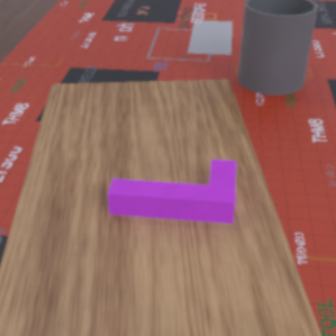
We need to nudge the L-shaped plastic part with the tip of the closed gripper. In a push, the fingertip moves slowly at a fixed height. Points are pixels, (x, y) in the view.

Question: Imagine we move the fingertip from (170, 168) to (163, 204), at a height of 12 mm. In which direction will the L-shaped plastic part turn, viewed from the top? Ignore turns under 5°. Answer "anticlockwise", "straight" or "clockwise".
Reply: anticlockwise

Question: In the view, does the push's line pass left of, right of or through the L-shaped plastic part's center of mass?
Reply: Left of it

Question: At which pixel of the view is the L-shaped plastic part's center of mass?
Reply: (186, 195)

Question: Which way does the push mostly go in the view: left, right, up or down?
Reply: down
